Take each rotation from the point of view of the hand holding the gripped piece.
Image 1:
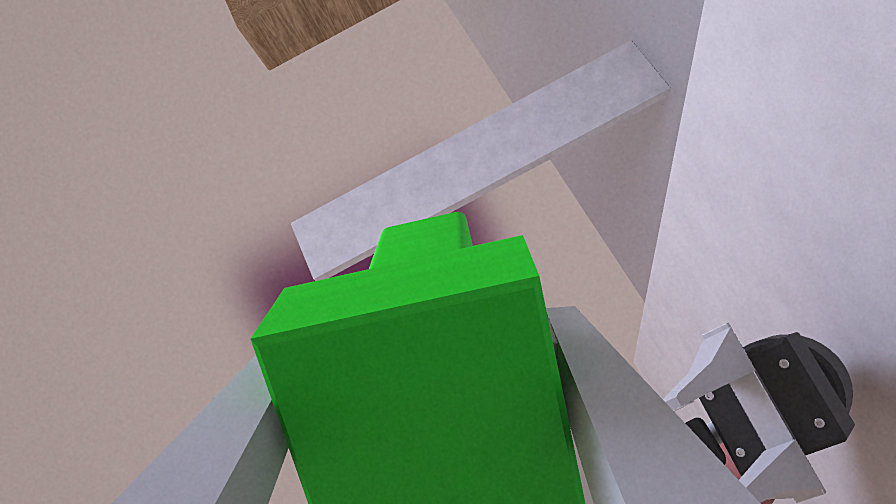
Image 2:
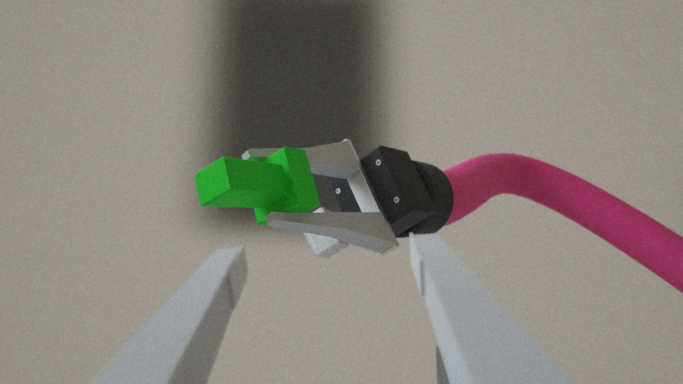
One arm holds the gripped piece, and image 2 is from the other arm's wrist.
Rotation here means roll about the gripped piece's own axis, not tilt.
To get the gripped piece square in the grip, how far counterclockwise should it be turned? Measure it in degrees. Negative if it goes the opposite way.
-9
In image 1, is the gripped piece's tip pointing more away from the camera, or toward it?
Away
